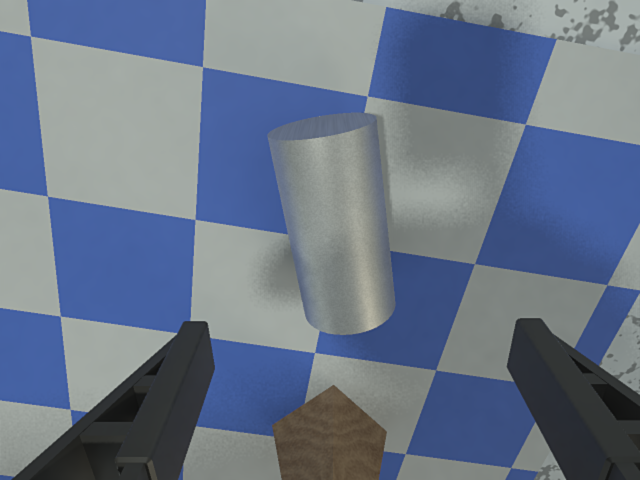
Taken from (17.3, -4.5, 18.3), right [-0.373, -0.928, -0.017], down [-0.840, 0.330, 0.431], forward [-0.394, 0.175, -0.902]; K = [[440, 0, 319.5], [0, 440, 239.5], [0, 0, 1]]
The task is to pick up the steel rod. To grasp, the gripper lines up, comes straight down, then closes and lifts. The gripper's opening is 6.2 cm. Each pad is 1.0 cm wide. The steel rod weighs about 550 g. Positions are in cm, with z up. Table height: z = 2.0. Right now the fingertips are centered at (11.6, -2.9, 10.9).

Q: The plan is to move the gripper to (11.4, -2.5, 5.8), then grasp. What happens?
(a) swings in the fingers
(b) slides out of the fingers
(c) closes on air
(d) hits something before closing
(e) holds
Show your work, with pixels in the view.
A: Open fingertips: (241, 248) and (437, 245)
Their height above the table: 3.8 cm
Way in: clear.
Between the pads: nothing. They close 0.2 cm short of it.
Answer: c
